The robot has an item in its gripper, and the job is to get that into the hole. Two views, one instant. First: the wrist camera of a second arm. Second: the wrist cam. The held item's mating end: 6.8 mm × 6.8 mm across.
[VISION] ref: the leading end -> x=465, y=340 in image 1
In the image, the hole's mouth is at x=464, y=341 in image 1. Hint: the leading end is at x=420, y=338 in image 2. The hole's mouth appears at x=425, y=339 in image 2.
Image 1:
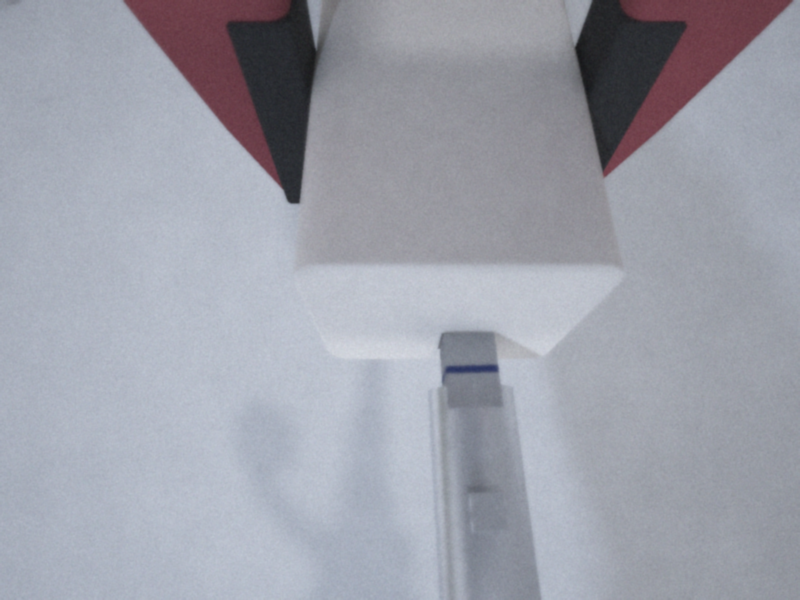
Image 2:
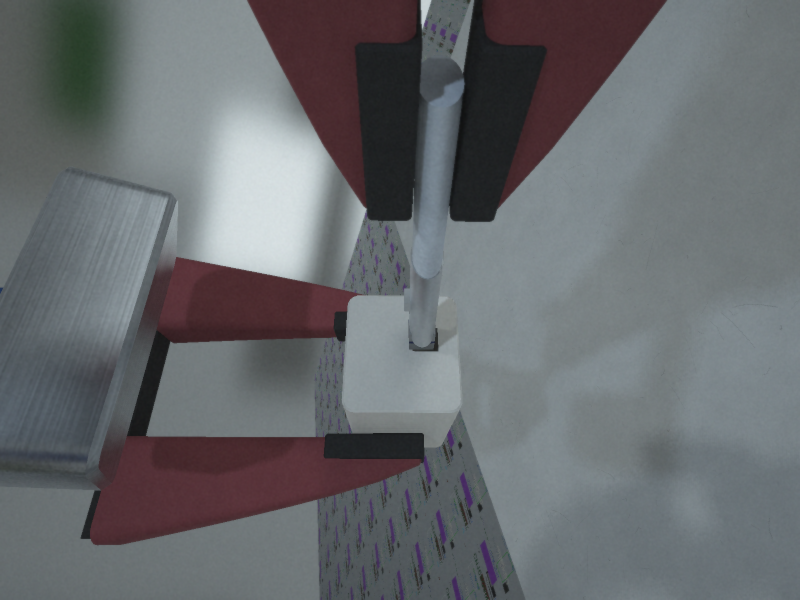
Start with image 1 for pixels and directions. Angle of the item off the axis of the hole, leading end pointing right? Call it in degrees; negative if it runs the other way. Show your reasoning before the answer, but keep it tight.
Leading end at x=465, y=340
20 mm back along its center line: x=480, y=494
If it were straight, that would be at x=474, y=494
The difference has a component of 5.4 px right
At about 8.19 px/mm, that's 5.4 / 8.19 = 0.7 mm
Its back end leans asin(0.7 / 20) = 2° that way, so its leading end points left
Final answer: -2
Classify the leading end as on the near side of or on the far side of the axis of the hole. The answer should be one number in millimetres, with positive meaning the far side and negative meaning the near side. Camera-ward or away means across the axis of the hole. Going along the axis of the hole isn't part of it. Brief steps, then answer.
Image 1: leading end at x=465, y=340, hole at x=464, y=341
Image 2: leading end at x=420, y=338, hole at x=425, y=339
Let g be the gap along the axis, d the offset away from image 1's camera, and s the offset to the right in image 1
s ≈ 0.2 mm
In image 1 it looks -0.1 mm out along the axis: 0.95 g + 0.31 d = -0.1
In image 2 it looks -1.2 mm across the axis (right is positive): 0.95 d - 0.32 s = -1.2
Solving: g = 0.3 mm, d = -1.2 mm
Final answer: -1.2
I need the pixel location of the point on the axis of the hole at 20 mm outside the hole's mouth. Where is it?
x=473, y=491
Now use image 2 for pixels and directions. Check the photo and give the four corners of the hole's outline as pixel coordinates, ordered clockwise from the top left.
x=412, y=327, x=437, y=327, x=438, y=351, x=412, y=351
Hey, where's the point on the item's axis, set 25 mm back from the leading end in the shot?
x=424, y=293
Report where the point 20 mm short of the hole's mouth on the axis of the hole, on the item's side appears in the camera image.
x=430, y=306
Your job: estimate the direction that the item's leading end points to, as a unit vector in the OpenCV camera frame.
[0.01, 0.50, 0.87]
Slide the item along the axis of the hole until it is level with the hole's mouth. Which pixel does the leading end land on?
x=420, y=339
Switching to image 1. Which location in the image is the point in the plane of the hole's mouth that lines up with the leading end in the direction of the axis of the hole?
x=465, y=338
